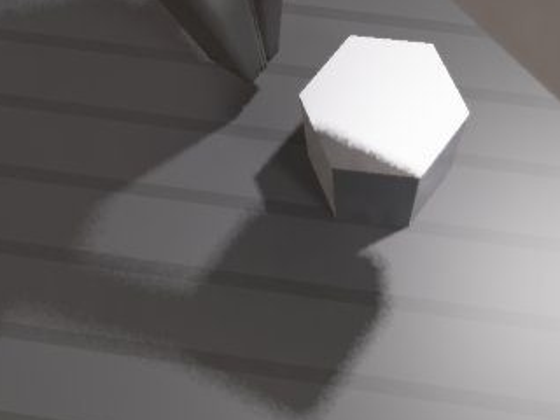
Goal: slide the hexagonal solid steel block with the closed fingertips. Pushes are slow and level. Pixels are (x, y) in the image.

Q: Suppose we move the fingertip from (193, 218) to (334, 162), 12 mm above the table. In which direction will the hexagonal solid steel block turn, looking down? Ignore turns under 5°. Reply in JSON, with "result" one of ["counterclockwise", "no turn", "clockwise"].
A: {"result": "no turn"}
